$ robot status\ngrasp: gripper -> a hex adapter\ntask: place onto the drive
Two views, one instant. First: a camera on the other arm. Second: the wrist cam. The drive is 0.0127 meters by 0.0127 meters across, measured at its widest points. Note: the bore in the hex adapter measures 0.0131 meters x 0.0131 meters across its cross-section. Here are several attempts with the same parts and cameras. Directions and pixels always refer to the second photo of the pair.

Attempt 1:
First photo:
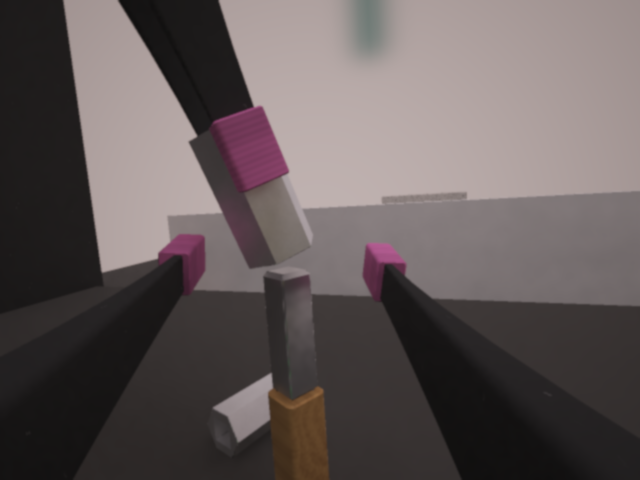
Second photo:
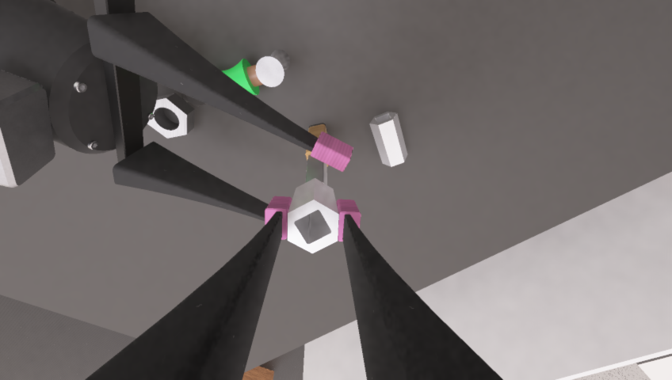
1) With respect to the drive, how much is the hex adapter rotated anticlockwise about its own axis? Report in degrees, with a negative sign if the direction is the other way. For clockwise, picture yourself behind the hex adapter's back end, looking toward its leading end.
15
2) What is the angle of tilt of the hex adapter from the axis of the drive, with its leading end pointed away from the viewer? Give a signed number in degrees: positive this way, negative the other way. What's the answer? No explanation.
20
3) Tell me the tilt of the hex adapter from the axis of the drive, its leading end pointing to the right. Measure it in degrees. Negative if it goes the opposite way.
0
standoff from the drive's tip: 7.0 mm

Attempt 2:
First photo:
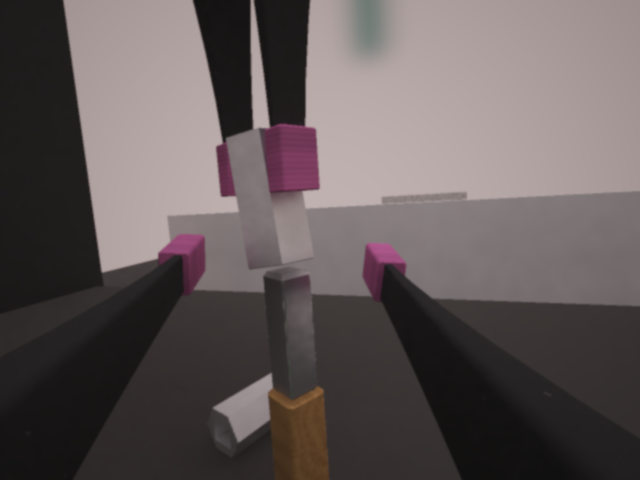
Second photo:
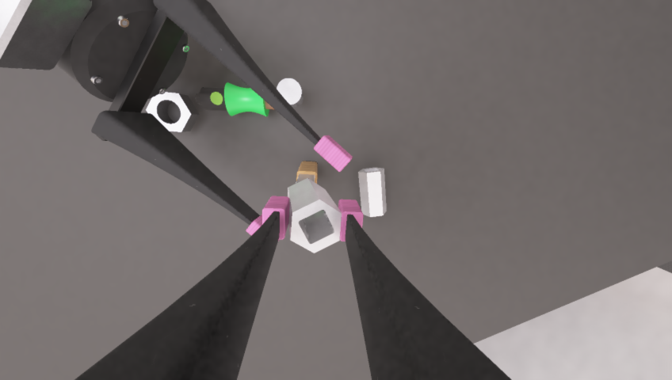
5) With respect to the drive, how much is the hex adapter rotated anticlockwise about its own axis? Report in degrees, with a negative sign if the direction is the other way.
27
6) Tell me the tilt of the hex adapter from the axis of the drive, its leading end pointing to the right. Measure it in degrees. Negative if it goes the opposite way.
-9
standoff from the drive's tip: 2.6 mm

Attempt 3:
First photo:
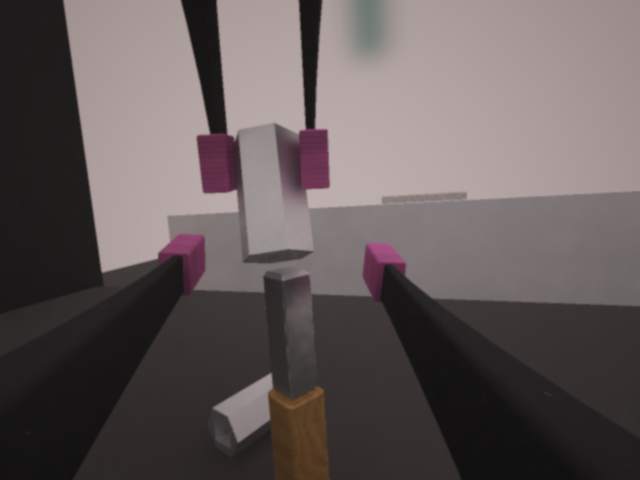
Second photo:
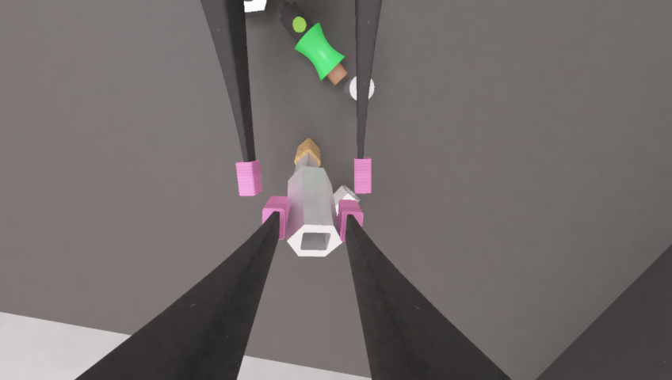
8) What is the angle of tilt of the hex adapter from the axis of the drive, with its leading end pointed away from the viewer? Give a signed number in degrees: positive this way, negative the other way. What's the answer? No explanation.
-19
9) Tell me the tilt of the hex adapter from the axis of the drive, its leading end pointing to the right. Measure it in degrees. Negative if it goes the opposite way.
-5
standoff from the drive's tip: 5.1 mm

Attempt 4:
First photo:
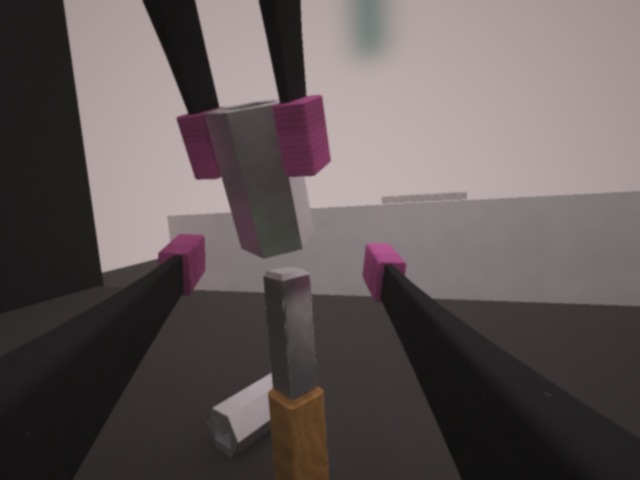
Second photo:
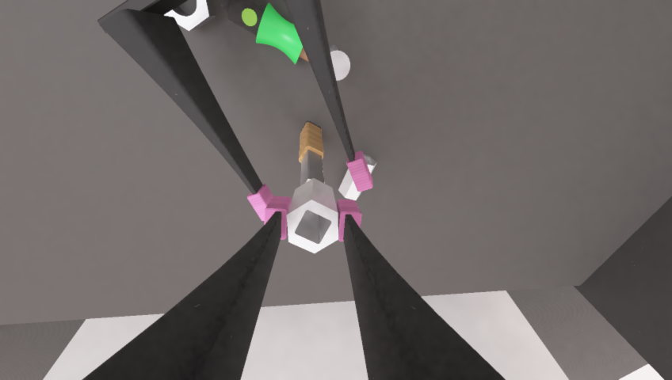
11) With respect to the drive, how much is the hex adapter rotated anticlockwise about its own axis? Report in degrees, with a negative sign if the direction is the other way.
1
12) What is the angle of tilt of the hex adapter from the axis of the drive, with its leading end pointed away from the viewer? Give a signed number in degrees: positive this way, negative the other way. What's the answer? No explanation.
20
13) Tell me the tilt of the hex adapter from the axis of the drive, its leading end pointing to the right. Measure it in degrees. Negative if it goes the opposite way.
2
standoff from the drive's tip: 11.3 mm
